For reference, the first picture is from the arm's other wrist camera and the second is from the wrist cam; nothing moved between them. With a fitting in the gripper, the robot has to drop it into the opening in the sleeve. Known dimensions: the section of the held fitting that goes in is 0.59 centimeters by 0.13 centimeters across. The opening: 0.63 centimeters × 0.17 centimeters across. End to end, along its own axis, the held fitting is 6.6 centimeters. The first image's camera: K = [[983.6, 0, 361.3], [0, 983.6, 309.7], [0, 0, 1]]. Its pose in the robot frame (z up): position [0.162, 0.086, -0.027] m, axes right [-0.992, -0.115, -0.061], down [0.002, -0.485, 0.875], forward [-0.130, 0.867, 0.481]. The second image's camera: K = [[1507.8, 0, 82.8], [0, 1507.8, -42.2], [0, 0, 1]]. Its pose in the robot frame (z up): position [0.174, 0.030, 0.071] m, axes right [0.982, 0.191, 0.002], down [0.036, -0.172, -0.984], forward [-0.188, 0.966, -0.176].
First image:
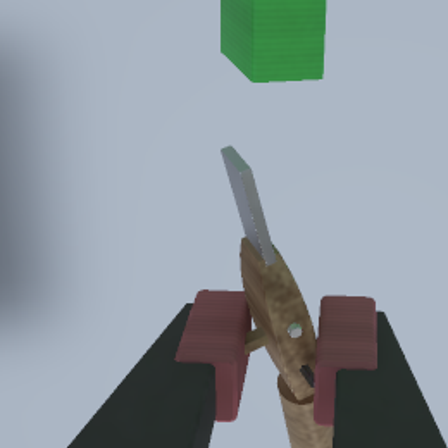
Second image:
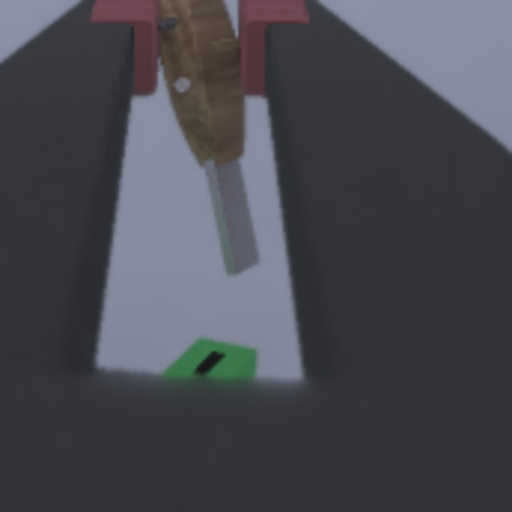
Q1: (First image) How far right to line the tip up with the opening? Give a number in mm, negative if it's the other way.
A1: 3

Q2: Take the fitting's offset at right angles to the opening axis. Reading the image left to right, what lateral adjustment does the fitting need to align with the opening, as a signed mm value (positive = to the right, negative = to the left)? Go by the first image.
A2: +3 mm

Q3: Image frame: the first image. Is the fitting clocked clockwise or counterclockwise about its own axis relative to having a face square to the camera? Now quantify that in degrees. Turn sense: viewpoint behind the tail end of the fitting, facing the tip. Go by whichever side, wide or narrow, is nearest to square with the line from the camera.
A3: Clockwise, 13 degrees

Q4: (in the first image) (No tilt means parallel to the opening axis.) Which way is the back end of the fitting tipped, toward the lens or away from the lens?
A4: Away from the lens

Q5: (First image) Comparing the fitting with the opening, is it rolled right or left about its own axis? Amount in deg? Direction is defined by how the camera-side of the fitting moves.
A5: Right, 4 degrees

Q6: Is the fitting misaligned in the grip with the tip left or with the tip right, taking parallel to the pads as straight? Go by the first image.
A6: Left

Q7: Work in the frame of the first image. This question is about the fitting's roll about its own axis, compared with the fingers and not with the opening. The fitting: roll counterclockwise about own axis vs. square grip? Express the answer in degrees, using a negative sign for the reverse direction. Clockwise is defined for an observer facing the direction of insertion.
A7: -28

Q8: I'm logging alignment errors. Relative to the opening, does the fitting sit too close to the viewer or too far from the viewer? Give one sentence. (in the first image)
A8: It sits too far from the viewer.

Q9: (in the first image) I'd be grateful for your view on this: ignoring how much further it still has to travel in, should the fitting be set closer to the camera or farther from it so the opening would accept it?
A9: closer

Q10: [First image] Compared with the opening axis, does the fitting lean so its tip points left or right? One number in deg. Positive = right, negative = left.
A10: -13

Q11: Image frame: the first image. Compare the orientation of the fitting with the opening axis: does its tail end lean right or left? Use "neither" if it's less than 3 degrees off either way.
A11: Right

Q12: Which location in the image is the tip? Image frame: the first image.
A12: (235, 158)

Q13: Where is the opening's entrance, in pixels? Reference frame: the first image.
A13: (270, 64)

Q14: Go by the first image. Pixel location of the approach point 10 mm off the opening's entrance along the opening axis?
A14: (268, 160)

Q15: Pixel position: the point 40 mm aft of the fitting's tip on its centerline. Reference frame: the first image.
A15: (307, 414)

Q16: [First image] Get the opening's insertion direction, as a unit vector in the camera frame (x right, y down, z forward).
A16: [0.06, -0.87, -0.48]

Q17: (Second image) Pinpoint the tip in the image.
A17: (243, 269)

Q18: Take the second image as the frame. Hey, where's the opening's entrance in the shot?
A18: (208, 363)

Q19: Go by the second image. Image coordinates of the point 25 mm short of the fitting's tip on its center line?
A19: (197, 42)

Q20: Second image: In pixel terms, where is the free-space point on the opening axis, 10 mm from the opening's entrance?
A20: (210, 276)

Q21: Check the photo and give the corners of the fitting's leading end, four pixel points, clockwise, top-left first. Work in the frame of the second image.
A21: (226, 276), (250, 263), (260, 262), (236, 275)

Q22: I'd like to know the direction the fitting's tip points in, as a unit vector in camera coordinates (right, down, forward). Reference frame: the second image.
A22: [0.19, 0.98, -0.06]

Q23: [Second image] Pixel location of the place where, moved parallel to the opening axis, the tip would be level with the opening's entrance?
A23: (241, 359)

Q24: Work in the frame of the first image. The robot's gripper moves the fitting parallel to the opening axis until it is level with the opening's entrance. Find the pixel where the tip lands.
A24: (235, 58)

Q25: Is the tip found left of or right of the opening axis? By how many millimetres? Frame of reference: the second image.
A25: Right, 4 mm

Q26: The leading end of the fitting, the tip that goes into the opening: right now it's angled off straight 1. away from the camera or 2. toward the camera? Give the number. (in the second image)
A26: 2
